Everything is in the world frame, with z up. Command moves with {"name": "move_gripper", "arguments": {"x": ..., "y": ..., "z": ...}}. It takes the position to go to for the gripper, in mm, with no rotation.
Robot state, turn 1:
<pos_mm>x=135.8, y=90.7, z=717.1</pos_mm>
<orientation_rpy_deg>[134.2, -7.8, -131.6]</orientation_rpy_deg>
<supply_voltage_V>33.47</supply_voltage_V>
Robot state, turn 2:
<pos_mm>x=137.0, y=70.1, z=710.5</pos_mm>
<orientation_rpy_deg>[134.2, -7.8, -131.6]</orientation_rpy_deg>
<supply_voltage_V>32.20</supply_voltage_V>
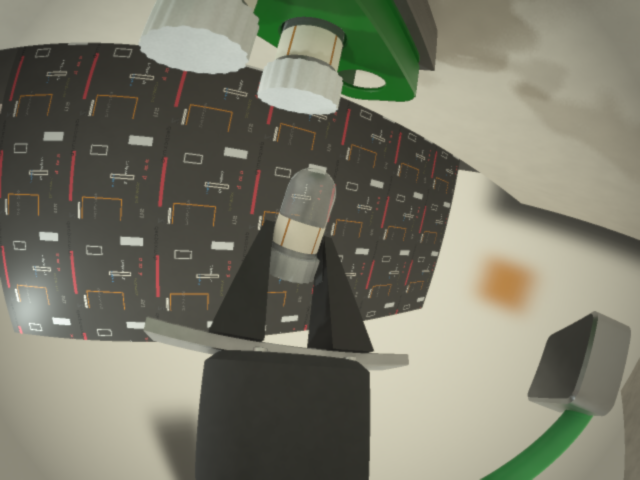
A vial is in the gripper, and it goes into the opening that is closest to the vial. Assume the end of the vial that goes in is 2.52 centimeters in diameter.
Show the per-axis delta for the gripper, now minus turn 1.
x=1.2, y=-20.6, z=-6.6
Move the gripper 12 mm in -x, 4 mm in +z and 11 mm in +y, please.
{"name": "move_gripper", "arguments": {"x": 125.0, "y": 81.1, "z": 714.5}}
